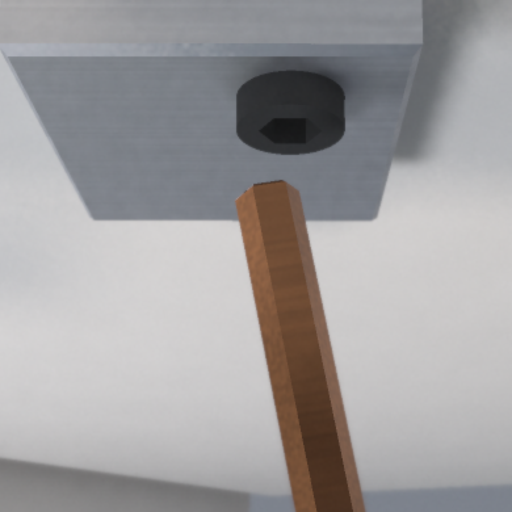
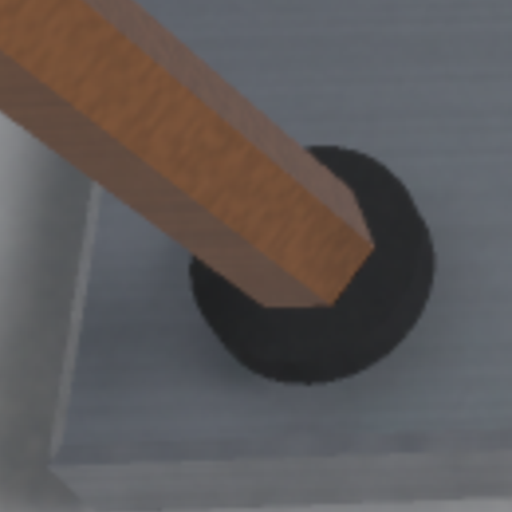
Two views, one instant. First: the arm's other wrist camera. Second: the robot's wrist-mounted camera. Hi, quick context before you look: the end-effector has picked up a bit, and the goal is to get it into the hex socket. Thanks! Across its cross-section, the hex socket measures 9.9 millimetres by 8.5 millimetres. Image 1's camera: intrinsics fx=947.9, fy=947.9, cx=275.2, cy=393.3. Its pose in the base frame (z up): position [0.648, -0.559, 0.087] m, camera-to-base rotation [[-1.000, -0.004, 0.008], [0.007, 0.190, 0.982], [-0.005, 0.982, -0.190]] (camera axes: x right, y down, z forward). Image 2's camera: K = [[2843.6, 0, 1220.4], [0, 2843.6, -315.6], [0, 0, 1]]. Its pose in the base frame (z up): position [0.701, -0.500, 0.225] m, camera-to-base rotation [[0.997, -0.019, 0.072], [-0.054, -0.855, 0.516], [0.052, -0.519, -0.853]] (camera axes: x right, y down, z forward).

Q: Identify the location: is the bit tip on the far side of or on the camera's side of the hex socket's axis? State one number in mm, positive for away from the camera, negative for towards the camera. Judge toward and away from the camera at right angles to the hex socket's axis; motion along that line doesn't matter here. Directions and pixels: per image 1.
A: -4.4
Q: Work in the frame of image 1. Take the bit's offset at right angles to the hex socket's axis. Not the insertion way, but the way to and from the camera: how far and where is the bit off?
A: 4.4 mm too close to the camera
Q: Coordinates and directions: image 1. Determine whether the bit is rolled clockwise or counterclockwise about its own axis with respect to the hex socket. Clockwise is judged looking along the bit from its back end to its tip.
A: clockwise
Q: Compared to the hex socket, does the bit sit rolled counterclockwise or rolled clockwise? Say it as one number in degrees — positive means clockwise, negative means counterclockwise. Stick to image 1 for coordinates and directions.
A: +4
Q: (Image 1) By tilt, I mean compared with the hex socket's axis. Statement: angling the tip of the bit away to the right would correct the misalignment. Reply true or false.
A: true
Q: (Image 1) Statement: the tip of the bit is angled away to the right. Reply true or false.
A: false
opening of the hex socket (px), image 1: (290, 131)
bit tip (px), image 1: (266, 192)
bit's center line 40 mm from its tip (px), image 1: (319, 458)
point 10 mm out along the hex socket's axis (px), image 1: (290, 192)
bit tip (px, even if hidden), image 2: (312, 251)
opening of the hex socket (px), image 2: (305, 251)
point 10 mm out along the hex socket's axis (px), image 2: (274, 202)
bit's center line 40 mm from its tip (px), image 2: (28, 22)
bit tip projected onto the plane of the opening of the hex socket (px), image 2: (348, 307)
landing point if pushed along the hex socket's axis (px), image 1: (267, 117)
